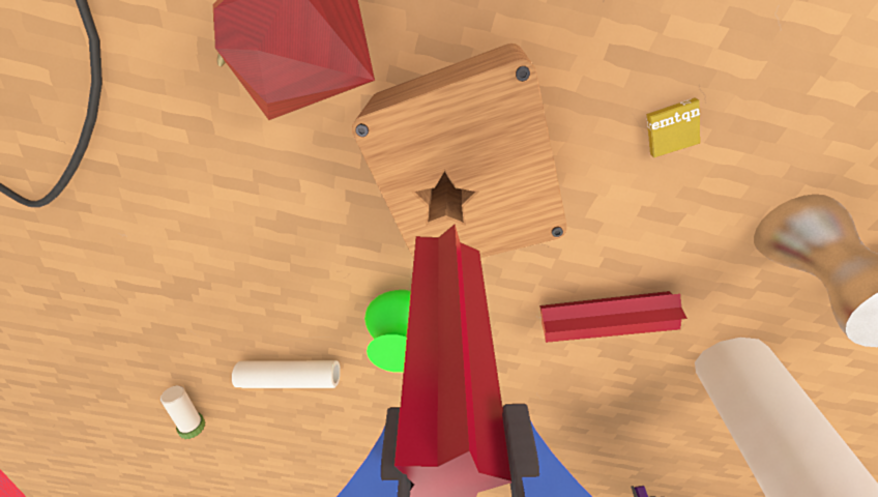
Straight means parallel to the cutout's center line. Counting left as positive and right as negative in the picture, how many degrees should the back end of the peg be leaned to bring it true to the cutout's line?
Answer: 3°
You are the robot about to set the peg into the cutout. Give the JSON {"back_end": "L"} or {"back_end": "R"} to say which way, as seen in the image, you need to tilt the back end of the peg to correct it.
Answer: {"back_end": "L"}
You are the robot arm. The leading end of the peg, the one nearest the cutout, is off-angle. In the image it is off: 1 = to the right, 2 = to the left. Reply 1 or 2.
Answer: 2
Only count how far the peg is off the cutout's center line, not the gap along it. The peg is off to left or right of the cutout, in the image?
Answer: Right
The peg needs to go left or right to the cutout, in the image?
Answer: Left
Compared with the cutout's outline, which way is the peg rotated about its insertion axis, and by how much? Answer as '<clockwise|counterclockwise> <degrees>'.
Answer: clockwise 17
